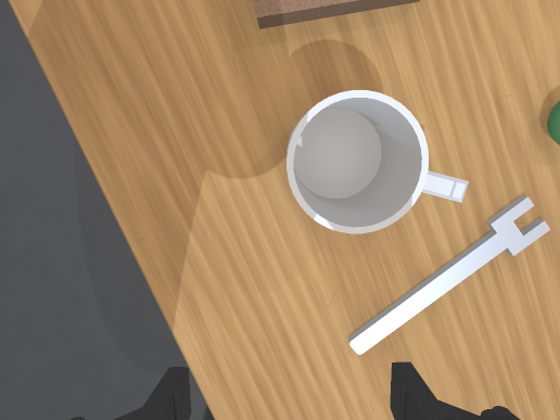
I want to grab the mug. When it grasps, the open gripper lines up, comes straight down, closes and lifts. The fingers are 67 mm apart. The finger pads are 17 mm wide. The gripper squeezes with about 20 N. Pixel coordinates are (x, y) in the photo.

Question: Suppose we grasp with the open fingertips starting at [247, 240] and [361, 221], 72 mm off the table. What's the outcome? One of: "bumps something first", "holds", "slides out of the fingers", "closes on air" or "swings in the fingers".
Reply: bumps something first
